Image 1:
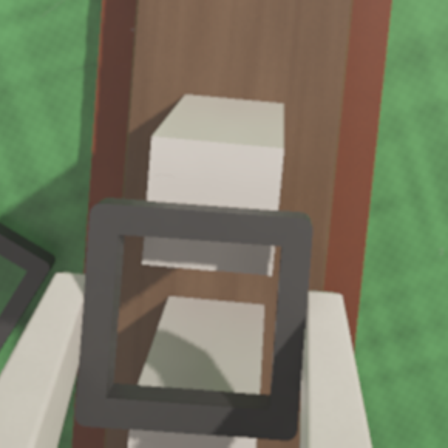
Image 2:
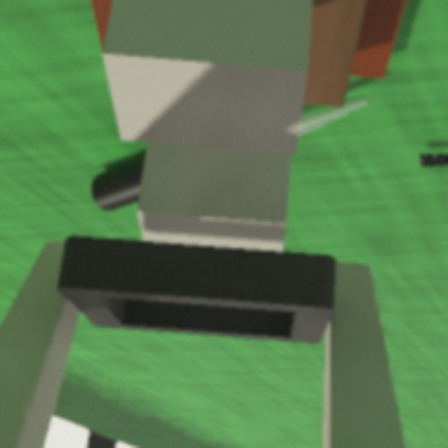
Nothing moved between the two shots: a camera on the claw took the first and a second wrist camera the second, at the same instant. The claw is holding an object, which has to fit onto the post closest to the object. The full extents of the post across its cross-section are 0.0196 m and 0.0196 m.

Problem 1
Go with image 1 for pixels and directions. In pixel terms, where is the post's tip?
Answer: [212, 206]

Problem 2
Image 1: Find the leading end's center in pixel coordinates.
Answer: [197, 310]

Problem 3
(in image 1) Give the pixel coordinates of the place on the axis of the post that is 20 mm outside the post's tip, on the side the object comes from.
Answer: [199, 248]

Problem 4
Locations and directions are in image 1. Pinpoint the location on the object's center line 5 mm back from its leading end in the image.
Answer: [194, 320]

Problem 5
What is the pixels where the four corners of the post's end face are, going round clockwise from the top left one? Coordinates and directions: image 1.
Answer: [152, 136], [283, 148], [271, 275], [142, 263]

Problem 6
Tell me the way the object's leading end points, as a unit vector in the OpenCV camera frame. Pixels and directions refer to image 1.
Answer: [0.00, 0.00, 1.00]

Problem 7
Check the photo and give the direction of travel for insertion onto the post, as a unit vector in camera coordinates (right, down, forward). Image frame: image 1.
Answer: [0.01, -0.12, 0.99]

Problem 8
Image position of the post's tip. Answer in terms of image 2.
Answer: [212, 242]

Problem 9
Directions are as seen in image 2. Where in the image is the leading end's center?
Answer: [207, 270]

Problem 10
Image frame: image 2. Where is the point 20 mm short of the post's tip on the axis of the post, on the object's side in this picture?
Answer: [195, 392]

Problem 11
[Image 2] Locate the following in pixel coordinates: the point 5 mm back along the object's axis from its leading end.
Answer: [202, 312]

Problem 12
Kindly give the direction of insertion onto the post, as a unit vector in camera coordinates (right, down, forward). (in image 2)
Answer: [0.06, -0.85, 0.52]

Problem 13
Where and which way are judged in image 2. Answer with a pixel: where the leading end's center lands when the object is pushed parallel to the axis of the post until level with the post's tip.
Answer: [214, 208]

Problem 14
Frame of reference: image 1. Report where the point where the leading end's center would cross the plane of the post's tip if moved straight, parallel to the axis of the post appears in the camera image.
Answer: [202, 290]

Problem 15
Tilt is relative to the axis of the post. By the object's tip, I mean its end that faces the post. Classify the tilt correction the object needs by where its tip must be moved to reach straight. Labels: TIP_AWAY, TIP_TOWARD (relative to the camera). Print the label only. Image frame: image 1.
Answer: TIP_TOWARD

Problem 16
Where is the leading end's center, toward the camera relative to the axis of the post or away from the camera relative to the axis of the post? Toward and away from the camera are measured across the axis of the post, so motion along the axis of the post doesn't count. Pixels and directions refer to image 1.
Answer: Away
